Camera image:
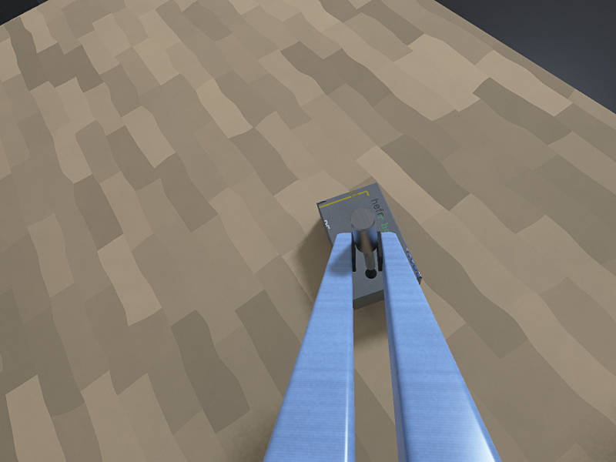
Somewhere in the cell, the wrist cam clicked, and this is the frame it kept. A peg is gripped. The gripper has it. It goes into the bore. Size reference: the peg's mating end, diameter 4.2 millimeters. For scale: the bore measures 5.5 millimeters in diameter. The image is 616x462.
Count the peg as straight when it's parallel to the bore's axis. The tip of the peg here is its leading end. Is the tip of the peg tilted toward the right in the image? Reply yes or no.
yes

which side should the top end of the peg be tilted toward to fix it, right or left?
right

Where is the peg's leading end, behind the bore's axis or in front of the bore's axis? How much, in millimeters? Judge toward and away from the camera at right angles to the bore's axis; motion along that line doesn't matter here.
In front, 0.5 mm
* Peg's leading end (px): [370, 265]
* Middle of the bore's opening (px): [370, 273]
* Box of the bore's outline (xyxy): [365, 267, 376, 278]
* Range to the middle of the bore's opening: 17.8 cm
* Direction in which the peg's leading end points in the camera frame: [0.20, 0.42, 0.89]
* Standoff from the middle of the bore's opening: 11.8 mm
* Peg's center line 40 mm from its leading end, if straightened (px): [369, 226]
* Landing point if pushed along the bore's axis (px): [370, 274]
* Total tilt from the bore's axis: 3°
